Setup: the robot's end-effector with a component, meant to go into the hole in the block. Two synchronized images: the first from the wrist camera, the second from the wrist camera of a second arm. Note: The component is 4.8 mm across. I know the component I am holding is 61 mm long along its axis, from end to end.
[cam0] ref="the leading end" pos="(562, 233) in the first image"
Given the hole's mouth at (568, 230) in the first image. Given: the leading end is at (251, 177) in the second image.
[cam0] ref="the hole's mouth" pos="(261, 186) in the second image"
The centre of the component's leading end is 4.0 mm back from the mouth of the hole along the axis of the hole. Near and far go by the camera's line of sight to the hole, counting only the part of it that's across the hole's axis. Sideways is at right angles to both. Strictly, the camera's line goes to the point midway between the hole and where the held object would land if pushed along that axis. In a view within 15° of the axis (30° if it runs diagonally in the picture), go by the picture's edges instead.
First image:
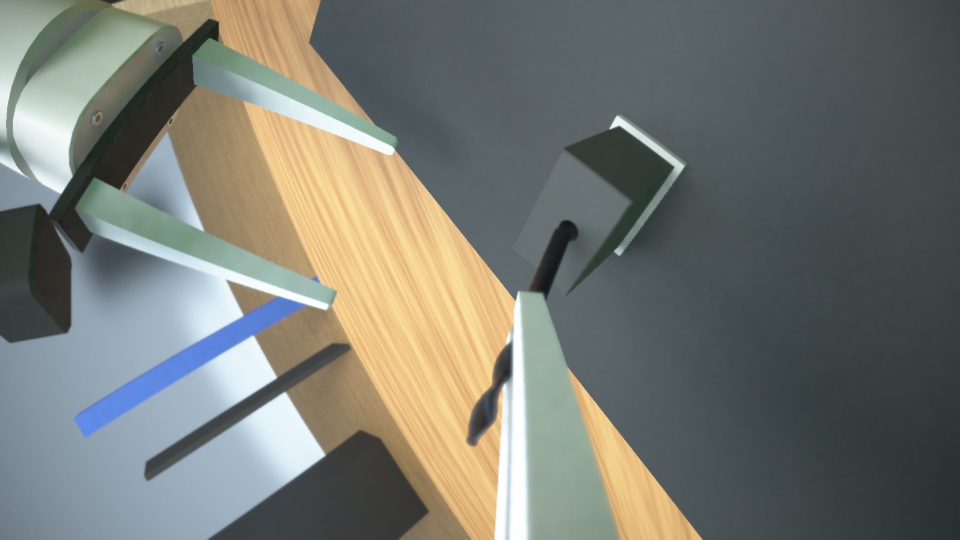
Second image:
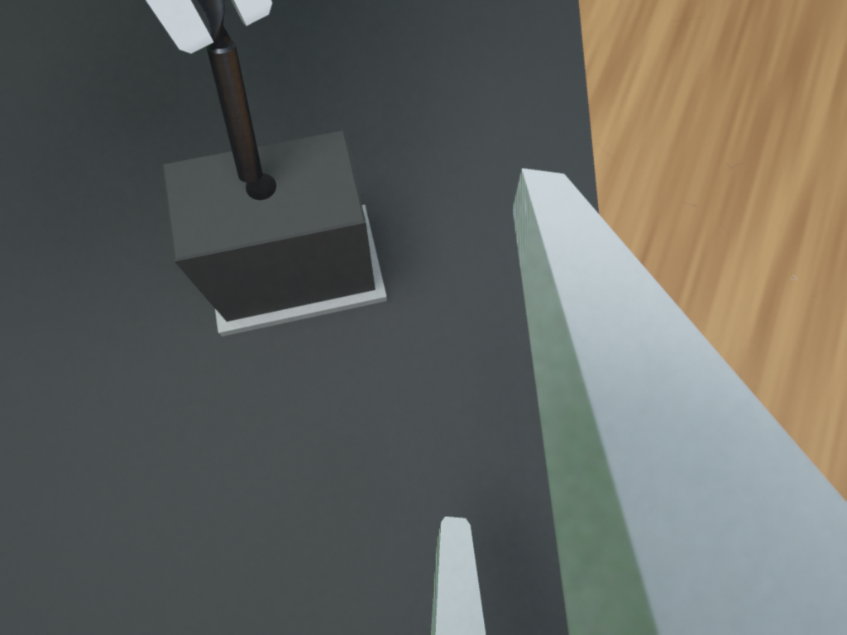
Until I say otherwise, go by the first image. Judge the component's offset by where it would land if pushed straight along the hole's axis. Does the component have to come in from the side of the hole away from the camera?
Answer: No
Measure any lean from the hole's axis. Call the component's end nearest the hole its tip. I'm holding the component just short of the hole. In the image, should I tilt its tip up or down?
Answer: Down
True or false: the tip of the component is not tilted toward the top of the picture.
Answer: False
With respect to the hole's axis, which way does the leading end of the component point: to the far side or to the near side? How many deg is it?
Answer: 1.5° to the far side
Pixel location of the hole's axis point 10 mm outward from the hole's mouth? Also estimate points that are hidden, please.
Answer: (549, 244)
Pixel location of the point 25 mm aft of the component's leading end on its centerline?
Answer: (534, 301)
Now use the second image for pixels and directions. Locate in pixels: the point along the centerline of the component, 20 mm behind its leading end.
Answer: (229, 84)
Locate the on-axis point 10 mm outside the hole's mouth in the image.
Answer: (249, 159)
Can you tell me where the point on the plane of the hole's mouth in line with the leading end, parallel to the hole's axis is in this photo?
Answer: (255, 187)
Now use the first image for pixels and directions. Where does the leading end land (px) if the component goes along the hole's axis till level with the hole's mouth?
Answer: (570, 227)
